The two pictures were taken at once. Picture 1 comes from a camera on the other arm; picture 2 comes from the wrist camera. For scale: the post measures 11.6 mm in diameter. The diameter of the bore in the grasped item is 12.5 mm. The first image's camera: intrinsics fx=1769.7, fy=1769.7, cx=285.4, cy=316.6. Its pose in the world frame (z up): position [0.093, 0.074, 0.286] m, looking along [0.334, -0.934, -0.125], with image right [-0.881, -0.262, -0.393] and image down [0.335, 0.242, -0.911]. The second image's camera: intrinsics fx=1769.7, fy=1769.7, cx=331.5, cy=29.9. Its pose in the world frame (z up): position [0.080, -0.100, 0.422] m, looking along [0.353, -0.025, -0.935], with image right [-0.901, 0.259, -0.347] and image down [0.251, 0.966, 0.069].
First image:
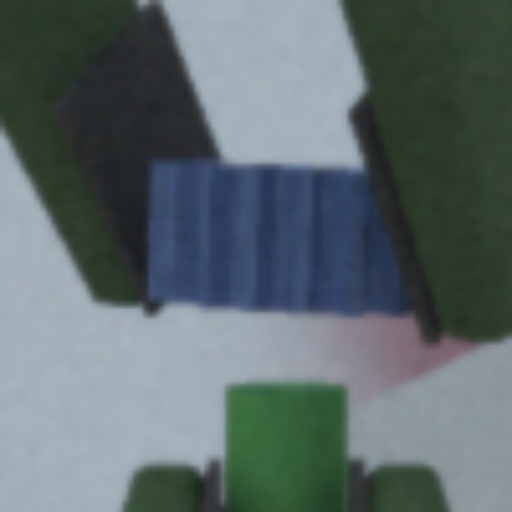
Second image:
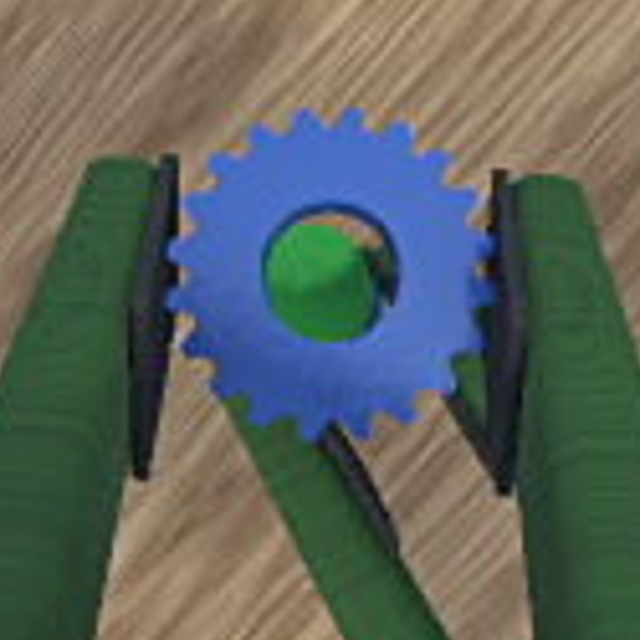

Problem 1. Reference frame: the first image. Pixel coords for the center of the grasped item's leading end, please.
(305, 300)

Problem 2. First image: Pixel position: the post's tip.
(285, 387)

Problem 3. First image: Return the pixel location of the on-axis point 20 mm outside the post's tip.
(285, 174)

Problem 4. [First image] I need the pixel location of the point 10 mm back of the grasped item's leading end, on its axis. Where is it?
(309, 193)

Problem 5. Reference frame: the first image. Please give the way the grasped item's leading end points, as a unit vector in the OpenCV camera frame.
[-0.04, 0.99, 0.10]

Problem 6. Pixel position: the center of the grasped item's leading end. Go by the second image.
(330, 279)

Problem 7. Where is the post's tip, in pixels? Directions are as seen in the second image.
(311, 281)

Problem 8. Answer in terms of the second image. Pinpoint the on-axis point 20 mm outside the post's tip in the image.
(299, 269)

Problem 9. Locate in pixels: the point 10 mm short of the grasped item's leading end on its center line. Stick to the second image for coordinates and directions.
(330, 273)

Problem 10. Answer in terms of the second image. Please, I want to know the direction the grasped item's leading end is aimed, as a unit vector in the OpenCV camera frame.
[0.00, 0.19, 0.98]

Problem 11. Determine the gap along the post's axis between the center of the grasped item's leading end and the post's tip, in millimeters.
8

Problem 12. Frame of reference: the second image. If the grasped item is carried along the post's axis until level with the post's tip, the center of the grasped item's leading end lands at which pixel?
(333, 283)

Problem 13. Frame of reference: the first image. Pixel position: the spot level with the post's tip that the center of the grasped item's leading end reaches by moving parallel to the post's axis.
(305, 389)

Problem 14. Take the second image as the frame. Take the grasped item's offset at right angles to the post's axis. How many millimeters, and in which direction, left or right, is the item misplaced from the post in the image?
2 mm, right

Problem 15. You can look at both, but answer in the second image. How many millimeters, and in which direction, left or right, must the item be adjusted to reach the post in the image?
2 mm, left
